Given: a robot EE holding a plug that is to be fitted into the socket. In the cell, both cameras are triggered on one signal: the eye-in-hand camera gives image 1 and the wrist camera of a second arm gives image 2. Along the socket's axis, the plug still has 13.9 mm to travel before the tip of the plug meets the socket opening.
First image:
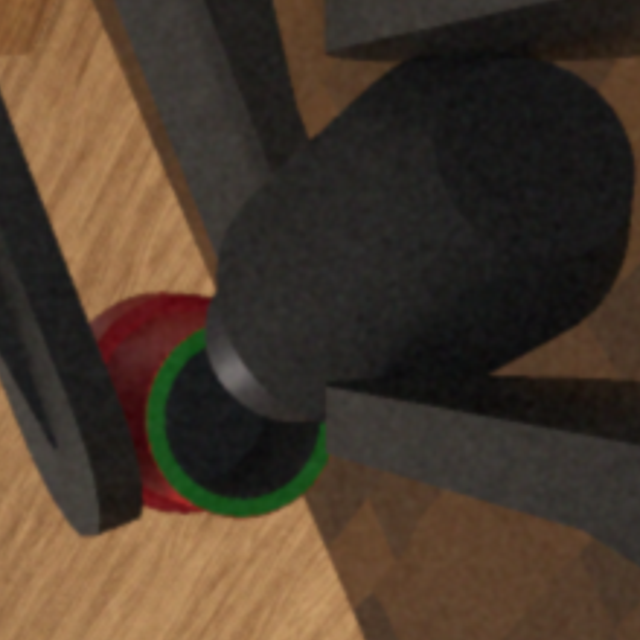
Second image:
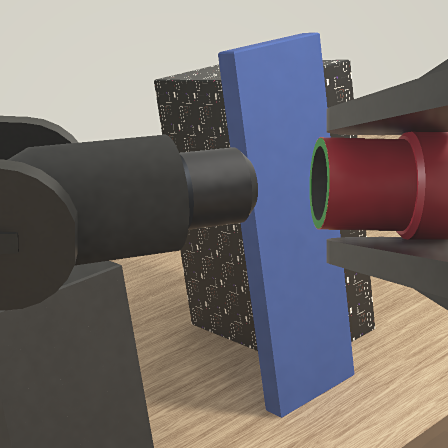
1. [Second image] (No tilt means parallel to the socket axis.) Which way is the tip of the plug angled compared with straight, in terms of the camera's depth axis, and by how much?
Away from the camera, 16°

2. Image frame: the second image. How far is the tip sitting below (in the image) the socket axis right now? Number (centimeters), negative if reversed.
0.0

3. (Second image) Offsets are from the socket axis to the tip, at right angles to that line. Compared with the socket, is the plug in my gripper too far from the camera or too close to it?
It's too close to the camera.

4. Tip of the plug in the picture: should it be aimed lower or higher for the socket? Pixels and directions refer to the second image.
lower

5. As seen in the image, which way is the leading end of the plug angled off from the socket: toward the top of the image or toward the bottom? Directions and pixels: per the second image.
top
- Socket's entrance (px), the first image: [242, 417]
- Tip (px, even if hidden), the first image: [277, 344]
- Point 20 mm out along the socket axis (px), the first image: [330, 438]
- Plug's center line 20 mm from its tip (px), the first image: [380, 270]
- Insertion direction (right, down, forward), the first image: [-0.16, 0.00, 0.99]
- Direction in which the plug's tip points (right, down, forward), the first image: [-0.18, 0.30, 0.94]
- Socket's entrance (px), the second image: [319, 183]
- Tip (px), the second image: [247, 183]
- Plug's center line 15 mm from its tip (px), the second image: [163, 193]
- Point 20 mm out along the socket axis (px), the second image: [208, 180]
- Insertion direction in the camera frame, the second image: [1.00, 0.02, 0.04]
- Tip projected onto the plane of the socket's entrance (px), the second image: [327, 185]
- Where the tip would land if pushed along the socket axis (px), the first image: [220, 337]

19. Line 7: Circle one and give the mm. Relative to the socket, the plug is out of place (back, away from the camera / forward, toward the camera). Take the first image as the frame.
Forward, toward the camera, 3 mm
